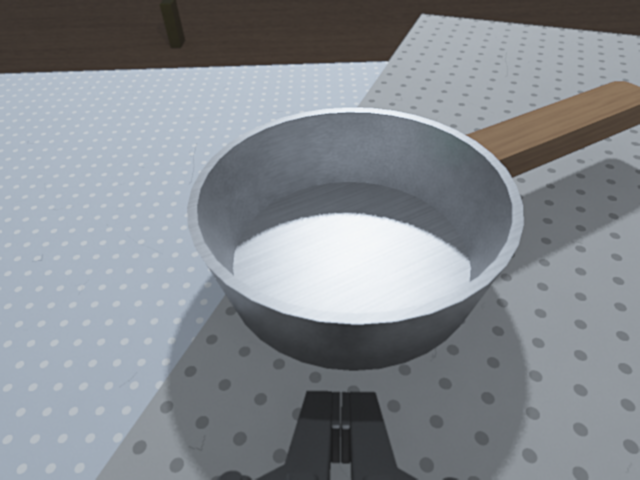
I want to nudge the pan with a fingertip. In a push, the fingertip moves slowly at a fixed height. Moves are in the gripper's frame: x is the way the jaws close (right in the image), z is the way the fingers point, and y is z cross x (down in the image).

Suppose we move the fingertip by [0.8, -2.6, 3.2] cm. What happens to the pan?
It slides along with almost no turn.

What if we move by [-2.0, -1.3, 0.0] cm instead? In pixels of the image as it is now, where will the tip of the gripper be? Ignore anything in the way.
[277, 366]
